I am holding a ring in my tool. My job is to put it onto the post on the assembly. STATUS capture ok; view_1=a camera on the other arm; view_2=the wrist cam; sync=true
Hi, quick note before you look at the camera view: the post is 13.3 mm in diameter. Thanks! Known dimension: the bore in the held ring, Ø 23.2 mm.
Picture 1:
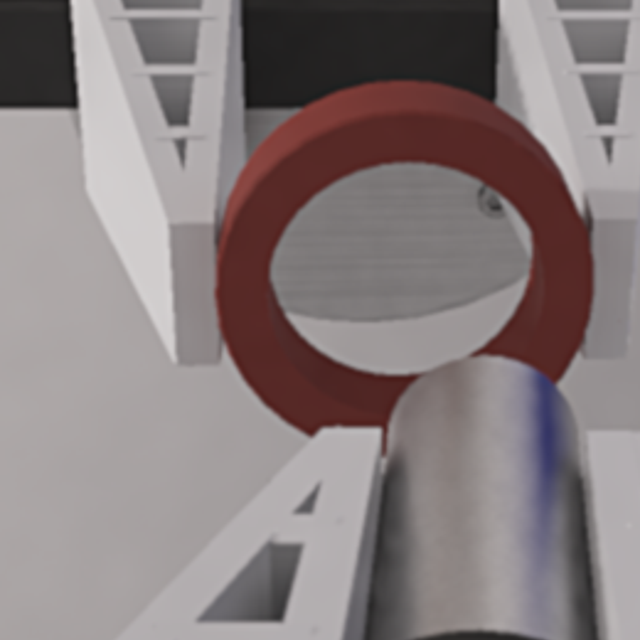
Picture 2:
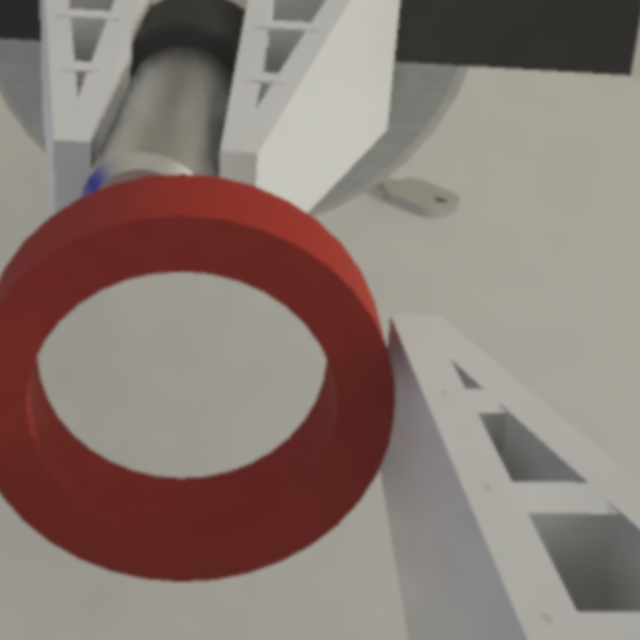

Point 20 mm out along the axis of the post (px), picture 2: (110, 320)

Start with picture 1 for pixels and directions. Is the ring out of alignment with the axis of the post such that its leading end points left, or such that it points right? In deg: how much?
Right, 6°
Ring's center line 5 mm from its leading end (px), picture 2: (181, 389)
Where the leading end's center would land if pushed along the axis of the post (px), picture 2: (210, 226)
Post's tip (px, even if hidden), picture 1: (483, 434)
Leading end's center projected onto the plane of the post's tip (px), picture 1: (389, 433)
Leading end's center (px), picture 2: (181, 357)
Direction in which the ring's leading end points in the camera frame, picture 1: [0.08, 0.44, -0.89]
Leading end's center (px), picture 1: (406, 294)

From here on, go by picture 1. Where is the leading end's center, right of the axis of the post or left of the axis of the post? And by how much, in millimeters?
Left, 6.5 mm

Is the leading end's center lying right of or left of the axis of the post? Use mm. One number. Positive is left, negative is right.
+6.5
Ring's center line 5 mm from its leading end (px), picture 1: (403, 270)
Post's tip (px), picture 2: (143, 220)
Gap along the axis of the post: 24.9 mm

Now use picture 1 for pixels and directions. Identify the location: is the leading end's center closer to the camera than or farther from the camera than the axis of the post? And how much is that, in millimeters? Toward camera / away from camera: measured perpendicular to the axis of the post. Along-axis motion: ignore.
Farther, 0.5 mm

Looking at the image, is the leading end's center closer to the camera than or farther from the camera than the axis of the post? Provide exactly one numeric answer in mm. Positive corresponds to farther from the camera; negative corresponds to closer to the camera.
+0.5
